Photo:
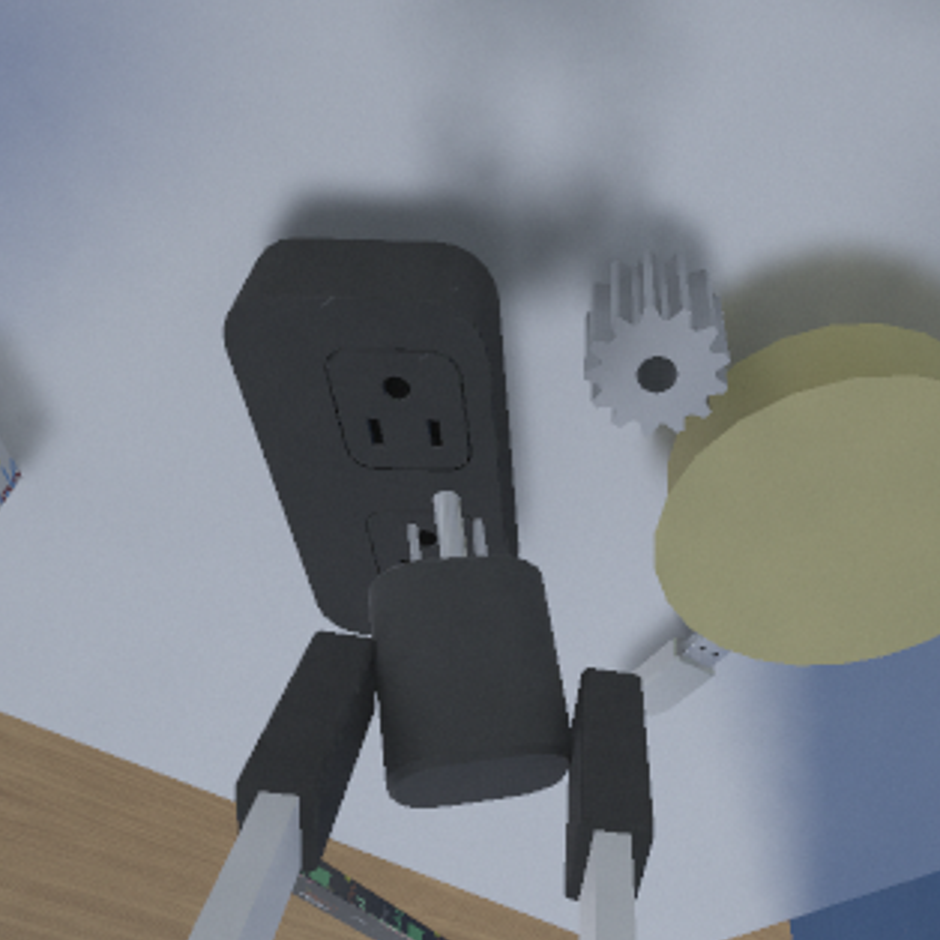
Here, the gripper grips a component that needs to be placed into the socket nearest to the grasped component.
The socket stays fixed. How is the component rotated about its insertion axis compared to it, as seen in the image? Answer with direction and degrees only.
clockwise 8 degrees
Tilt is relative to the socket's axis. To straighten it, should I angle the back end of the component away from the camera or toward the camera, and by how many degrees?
Toward the camera, 11 degrees
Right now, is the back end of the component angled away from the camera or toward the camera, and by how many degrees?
Away from the camera, 11 degrees
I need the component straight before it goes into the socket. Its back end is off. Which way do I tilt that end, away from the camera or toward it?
Toward the camera.
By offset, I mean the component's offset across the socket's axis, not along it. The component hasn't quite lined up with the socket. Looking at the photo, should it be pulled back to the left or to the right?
It should be pulled back to the left.
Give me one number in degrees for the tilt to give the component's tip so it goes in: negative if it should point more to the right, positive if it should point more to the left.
-16°
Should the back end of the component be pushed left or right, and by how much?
Left, 16°
